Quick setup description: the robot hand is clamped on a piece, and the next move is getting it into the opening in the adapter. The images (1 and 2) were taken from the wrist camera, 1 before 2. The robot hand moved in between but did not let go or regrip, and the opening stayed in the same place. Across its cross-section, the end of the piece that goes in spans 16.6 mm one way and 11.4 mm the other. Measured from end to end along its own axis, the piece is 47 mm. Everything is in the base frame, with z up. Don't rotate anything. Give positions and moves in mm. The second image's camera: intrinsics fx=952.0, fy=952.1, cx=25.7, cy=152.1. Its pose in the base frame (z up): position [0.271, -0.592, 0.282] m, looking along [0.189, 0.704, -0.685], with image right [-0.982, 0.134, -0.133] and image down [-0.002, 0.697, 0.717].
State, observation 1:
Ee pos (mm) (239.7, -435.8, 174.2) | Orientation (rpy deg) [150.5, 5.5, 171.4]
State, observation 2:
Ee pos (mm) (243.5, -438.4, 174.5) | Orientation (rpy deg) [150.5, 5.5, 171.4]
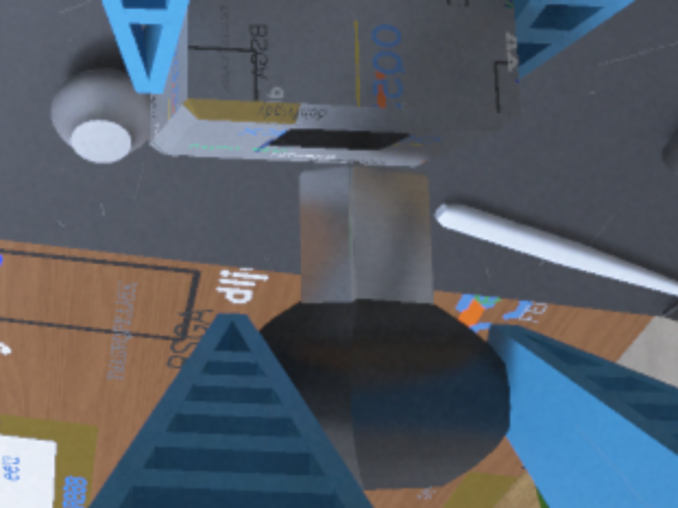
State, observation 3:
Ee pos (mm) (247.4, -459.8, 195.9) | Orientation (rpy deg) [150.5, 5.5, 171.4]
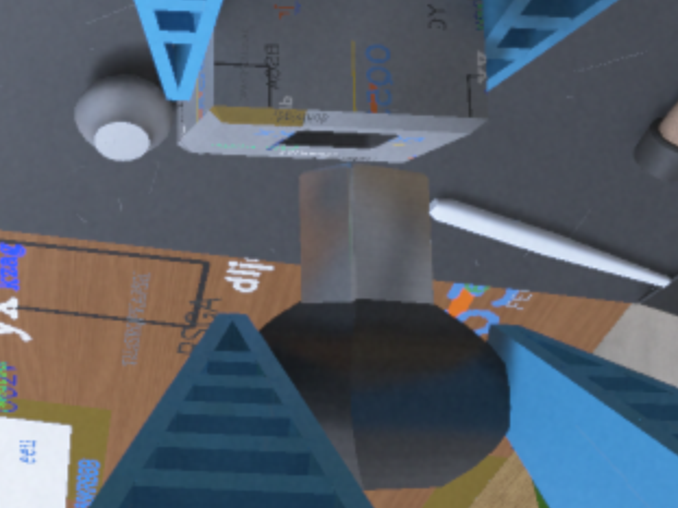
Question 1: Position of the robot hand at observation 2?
(243.5, -438.4, 174.5)
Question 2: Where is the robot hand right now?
(247.4, -459.8, 195.9)
